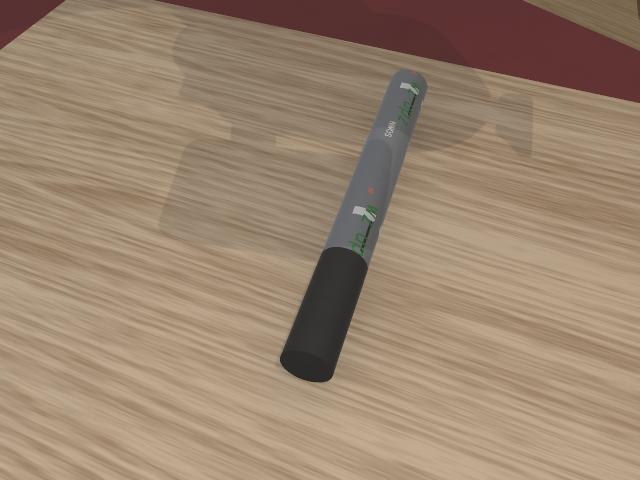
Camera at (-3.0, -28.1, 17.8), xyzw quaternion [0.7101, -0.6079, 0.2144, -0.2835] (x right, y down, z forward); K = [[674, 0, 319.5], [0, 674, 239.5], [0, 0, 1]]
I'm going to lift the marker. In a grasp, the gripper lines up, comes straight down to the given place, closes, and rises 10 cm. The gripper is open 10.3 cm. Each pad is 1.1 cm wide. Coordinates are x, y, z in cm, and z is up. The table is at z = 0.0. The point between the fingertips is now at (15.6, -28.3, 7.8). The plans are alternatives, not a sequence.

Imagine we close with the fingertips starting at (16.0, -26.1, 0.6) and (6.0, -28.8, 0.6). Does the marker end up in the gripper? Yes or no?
No

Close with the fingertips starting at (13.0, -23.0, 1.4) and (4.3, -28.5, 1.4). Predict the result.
It slips out as the fingers close.

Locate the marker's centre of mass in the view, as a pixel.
(366, 201)

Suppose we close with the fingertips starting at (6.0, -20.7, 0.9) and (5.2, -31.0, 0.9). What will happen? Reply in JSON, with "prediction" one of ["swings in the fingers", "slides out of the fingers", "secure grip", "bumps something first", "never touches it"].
{"prediction": "never touches it"}

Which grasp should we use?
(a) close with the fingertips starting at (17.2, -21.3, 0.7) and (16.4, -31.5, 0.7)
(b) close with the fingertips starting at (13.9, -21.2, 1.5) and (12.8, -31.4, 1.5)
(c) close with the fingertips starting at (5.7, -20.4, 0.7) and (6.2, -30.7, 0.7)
(a)
